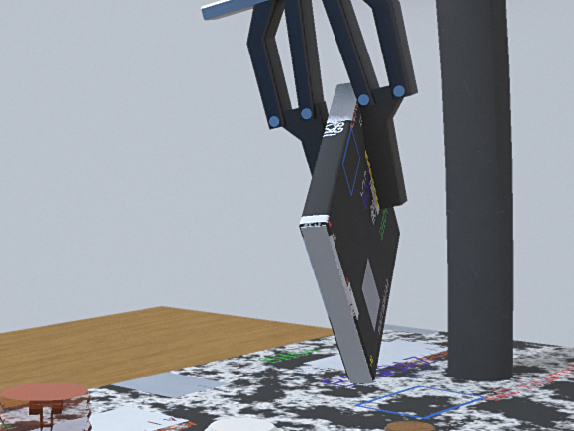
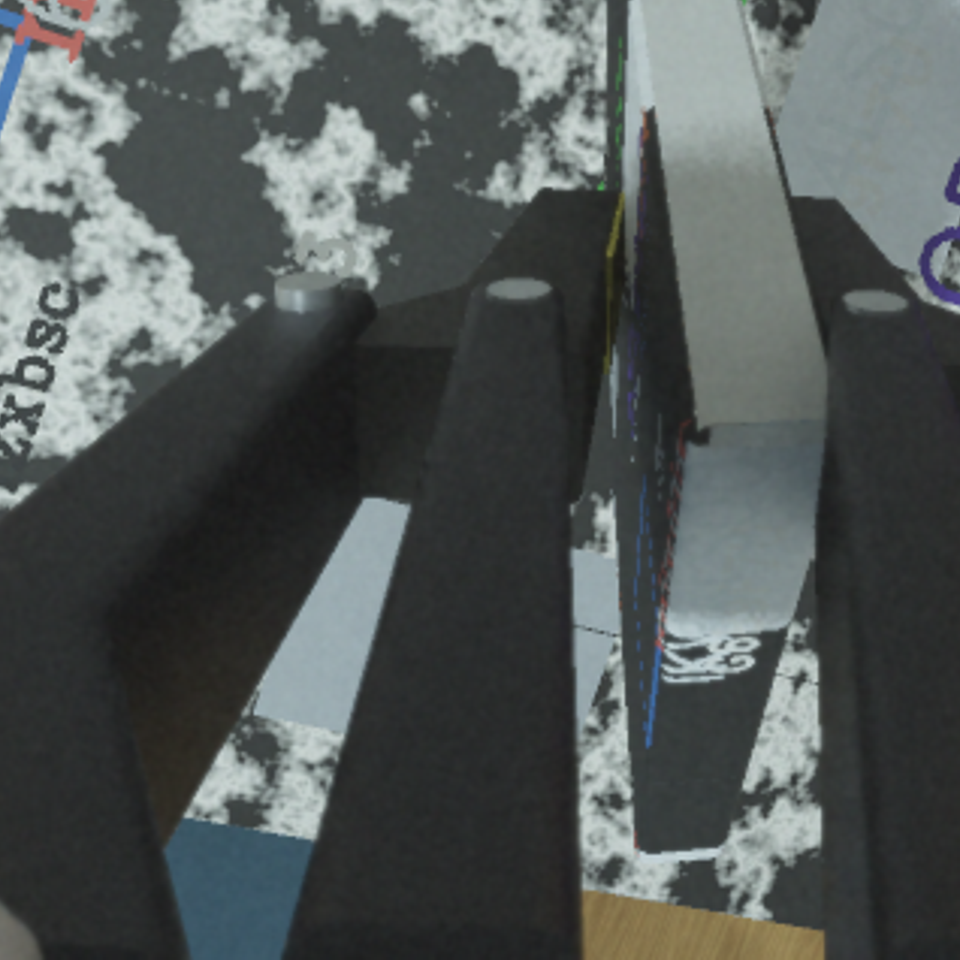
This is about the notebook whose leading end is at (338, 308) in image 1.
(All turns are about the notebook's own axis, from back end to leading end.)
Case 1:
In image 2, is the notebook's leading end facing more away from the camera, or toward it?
away
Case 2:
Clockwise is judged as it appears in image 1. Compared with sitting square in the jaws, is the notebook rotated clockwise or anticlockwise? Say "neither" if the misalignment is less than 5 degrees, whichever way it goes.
clockwise
